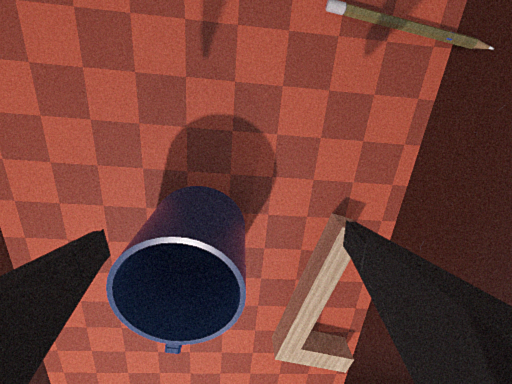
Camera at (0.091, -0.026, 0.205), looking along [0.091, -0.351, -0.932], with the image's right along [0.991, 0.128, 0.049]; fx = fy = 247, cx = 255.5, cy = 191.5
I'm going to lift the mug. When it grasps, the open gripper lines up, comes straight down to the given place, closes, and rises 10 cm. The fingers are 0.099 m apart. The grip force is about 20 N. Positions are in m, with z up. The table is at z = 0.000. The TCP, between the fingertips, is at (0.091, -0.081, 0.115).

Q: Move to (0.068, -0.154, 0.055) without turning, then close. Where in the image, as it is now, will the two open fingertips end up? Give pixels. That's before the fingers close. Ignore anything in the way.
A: (124, 278) and (259, 272)

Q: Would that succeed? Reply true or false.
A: true

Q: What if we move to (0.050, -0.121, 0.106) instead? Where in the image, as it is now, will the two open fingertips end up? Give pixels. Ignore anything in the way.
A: (37, 294) and (240, 285)

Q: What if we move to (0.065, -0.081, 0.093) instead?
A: (76, 212) and (278, 206)

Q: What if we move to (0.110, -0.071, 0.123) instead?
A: (147, 235) and (406, 226)

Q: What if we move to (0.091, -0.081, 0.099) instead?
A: (125, 223) and (330, 215)

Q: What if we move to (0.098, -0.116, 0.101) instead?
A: (141, 285) and (330, 276)

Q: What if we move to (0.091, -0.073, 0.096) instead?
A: (128, 204) and (334, 198)

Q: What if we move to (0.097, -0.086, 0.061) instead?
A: (162, 201) and (318, 196)
